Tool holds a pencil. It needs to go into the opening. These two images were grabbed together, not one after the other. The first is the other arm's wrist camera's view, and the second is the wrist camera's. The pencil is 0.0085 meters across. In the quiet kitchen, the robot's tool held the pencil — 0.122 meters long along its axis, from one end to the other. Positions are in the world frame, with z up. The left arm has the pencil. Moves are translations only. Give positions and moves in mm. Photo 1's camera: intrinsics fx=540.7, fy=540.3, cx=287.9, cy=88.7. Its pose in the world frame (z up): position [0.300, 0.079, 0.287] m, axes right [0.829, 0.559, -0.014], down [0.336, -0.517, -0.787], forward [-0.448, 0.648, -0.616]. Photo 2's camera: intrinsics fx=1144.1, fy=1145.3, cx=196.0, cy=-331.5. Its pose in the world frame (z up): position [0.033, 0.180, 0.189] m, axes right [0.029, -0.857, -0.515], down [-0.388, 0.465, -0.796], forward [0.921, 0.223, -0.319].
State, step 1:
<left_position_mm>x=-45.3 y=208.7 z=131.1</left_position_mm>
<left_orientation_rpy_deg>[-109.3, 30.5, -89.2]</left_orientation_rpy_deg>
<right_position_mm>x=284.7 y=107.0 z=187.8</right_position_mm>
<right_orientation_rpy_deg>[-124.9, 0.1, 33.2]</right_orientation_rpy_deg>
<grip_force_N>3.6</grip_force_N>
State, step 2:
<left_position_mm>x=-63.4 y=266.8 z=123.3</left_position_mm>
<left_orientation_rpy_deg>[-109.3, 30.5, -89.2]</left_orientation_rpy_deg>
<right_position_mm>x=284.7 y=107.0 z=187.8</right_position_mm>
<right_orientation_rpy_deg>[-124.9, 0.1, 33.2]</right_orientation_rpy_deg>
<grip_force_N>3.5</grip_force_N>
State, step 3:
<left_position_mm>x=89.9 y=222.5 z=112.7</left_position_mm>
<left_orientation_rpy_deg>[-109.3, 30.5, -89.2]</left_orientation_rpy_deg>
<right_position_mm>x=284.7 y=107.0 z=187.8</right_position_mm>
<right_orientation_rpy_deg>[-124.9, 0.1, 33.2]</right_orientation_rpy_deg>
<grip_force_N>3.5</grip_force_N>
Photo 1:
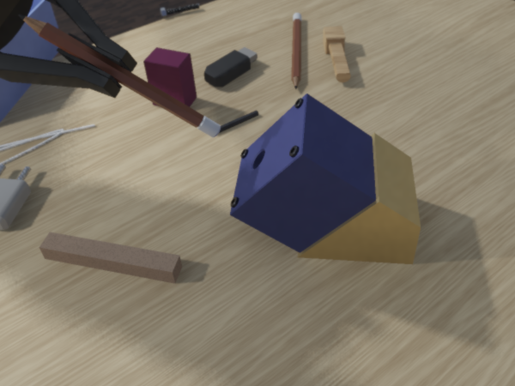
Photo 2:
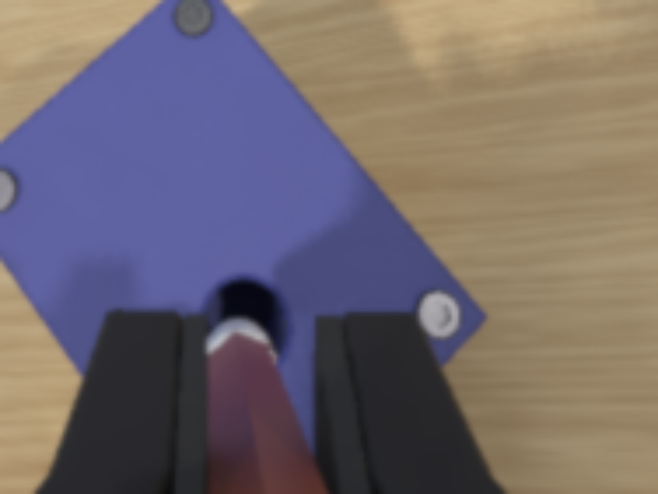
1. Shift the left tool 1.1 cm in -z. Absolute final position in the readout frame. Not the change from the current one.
x=89.9 y=222.5 z=101.7

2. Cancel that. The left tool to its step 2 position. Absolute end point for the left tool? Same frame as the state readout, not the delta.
x=-63.4 y=266.8 z=123.3

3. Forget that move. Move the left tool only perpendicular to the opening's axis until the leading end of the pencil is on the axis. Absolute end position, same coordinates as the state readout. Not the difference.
x=90.2 y=221.0 z=112.1
